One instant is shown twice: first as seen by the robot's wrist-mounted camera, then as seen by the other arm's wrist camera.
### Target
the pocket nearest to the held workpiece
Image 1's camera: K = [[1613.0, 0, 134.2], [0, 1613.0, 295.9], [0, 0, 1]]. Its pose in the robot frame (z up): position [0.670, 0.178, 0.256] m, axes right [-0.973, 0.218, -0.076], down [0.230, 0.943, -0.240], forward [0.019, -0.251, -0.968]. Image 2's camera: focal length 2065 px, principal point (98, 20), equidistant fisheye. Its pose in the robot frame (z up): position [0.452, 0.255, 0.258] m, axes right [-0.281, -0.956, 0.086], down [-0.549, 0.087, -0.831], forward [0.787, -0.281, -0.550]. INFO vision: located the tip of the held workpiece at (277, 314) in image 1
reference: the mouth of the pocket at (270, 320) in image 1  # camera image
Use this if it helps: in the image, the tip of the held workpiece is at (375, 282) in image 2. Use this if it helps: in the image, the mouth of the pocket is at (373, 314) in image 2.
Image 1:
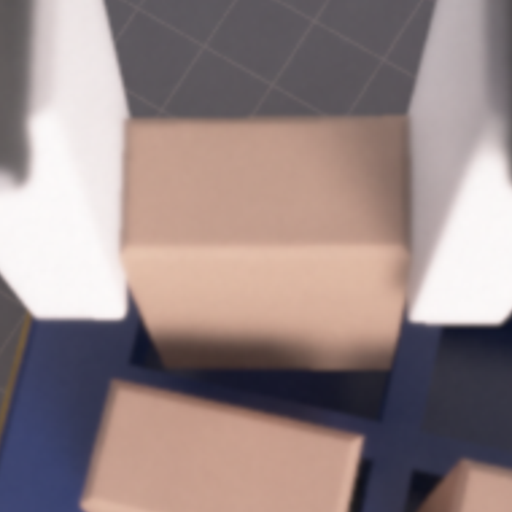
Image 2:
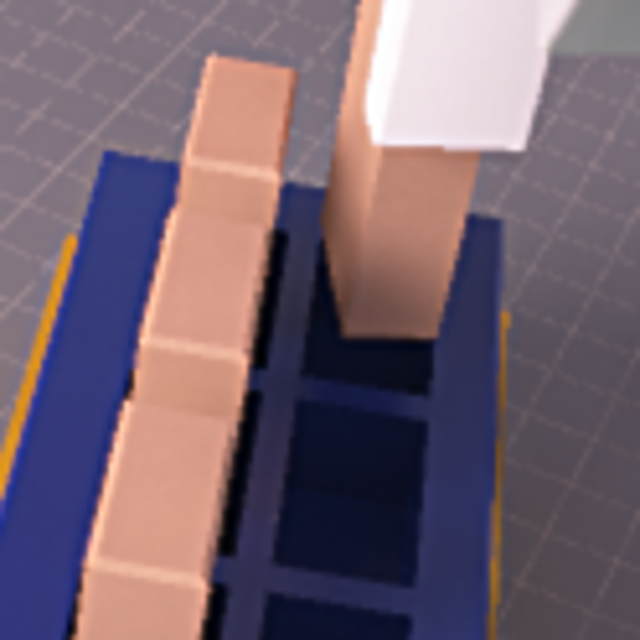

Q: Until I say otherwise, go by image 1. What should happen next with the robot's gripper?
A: Turn the held workpiece 12° clockwise, as seen from its rear end. Then slide it straight in.
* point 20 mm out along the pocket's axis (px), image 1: (271, 280)
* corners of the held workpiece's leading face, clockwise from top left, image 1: (177, 268), (380, 268), (381, 362), (174, 361)
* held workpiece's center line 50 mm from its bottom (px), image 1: (264, 186)
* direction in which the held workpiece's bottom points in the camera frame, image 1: [0.11, 0.25, 0.96]
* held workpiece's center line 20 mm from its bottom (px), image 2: (399, 172)
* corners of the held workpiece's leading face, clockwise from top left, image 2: (326, 229), (400, 232), (427, 338), (348, 335)
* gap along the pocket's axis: 7.1 mm
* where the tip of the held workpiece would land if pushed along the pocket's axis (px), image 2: (367, 318)
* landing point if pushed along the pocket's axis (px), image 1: (277, 327)
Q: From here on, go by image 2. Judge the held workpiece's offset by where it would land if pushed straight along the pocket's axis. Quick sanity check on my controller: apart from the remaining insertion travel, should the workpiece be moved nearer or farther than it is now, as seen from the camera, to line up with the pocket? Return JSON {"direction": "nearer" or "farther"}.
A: {"direction": "farther"}
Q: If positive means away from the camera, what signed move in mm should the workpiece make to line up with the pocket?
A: +1.1 mm
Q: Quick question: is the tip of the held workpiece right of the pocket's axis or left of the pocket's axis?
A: left
